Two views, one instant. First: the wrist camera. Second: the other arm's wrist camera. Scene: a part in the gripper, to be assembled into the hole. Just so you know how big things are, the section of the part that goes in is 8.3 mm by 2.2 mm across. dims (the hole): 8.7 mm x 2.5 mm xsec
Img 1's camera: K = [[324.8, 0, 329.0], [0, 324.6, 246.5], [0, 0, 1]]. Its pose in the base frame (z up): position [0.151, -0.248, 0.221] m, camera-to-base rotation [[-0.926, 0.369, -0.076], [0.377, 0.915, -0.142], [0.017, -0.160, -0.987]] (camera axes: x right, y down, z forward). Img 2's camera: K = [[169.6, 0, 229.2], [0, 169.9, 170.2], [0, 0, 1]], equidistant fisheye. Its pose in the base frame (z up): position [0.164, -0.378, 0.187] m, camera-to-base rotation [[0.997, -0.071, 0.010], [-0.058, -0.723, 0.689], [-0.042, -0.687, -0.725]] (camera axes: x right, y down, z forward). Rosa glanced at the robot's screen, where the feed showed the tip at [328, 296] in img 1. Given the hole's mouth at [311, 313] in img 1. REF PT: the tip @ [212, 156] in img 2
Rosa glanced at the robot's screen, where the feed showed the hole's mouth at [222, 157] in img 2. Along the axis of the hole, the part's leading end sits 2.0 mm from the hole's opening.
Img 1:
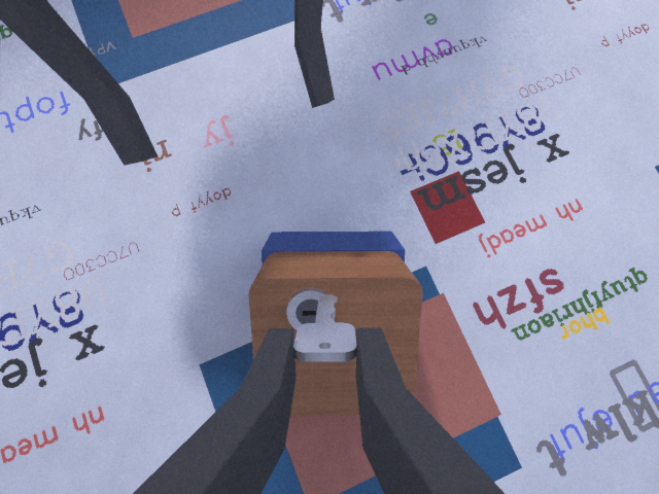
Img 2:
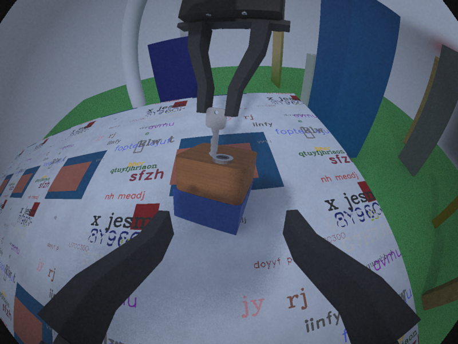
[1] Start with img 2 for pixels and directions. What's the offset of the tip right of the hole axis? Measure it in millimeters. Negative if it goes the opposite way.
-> -11
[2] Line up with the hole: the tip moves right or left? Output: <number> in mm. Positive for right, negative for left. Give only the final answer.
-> 11
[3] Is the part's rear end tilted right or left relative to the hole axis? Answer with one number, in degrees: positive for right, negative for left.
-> 1
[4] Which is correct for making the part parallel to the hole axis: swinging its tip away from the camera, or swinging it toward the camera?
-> Toward
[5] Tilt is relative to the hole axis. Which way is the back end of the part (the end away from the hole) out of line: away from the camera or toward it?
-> Toward it
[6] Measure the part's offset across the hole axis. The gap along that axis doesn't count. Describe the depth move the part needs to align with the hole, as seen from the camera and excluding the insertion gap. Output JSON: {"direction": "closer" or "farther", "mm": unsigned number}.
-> {"direction": "farther", "mm": 6}
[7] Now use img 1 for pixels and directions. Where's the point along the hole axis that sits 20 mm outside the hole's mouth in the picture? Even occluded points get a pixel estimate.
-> [309, 336]
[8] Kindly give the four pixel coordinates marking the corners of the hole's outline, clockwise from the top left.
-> [301, 310], [320, 310], [320, 315], [301, 315]
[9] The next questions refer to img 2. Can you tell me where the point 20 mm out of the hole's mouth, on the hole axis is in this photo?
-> [224, 138]
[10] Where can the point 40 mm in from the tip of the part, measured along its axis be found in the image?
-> [216, 117]
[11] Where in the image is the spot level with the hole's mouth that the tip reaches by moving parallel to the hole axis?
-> [212, 158]
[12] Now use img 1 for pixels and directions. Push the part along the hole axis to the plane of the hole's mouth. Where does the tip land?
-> [328, 295]
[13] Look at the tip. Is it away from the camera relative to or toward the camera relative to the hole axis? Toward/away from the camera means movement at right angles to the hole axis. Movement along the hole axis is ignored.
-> Toward
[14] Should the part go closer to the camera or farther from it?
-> Farther
